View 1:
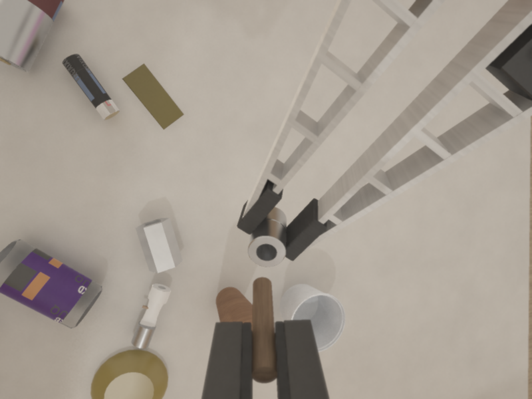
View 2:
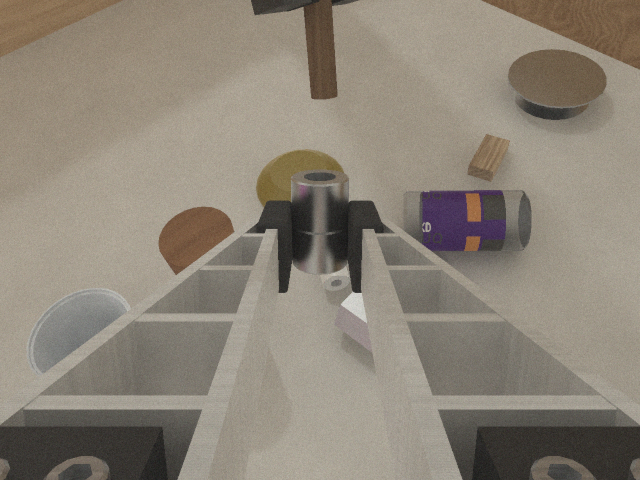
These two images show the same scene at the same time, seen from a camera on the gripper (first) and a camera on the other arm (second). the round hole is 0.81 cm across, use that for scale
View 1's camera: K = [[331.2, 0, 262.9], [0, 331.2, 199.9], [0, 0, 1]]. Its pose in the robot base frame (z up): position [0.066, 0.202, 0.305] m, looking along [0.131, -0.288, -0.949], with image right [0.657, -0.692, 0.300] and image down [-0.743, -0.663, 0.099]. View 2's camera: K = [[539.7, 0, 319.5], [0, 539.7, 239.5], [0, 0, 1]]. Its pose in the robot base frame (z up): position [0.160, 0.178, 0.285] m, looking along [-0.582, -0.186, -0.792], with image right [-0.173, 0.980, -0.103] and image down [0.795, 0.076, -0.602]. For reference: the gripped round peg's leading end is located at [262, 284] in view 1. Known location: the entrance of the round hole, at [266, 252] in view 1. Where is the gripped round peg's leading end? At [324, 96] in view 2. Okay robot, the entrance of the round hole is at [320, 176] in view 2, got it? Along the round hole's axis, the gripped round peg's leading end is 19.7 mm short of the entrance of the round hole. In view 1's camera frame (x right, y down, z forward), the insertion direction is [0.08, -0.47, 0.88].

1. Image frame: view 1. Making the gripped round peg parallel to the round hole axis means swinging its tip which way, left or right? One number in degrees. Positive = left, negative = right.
-6

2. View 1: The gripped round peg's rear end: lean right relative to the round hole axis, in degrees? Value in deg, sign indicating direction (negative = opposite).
6

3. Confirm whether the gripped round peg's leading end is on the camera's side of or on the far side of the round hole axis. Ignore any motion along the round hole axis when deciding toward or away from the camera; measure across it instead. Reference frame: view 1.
camera's side
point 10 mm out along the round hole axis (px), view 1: [264, 269]
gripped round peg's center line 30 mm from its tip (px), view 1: [264, 367]
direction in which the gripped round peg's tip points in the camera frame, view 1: [-0.02, -0.46, 0.89]
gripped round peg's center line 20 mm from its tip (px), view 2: [317, 3]
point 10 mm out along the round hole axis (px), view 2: [320, 136]
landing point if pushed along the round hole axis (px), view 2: [324, 178]
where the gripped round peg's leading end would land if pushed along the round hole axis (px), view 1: [266, 248]

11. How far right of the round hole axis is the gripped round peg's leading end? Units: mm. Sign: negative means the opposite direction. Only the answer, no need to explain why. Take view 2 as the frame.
1.0

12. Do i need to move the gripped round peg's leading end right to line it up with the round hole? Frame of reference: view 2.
no

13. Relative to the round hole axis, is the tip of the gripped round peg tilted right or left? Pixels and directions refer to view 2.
right

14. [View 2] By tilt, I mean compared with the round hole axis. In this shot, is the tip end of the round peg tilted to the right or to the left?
It's tilted to the right.
